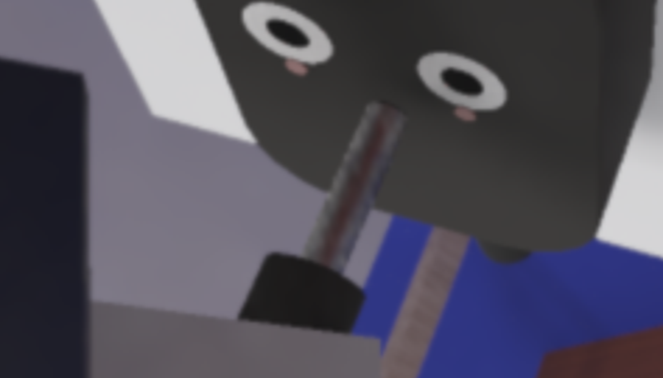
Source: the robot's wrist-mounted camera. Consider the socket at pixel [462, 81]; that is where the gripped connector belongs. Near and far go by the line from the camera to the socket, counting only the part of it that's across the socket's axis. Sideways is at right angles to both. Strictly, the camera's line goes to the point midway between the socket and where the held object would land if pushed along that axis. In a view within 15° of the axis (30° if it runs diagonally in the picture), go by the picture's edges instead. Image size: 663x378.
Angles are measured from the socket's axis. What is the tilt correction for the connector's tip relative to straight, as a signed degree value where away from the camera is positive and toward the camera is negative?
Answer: +5.2°
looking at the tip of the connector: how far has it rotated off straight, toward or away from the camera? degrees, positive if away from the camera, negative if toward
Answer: -5.2°
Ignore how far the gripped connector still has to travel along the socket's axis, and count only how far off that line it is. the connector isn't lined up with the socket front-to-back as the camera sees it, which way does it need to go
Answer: forward, toward the camera
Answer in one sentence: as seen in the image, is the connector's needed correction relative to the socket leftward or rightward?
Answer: Its needed correction is rightward.
